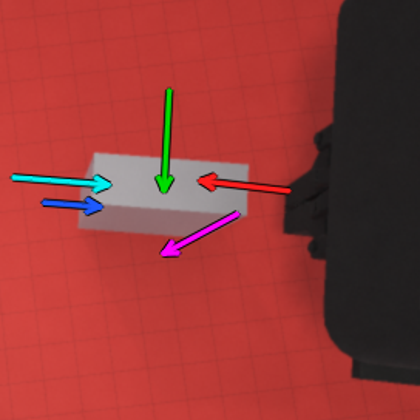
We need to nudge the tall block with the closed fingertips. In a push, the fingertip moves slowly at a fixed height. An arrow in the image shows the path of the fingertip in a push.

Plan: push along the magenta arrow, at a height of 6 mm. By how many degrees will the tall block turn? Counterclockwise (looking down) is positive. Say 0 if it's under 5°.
-22
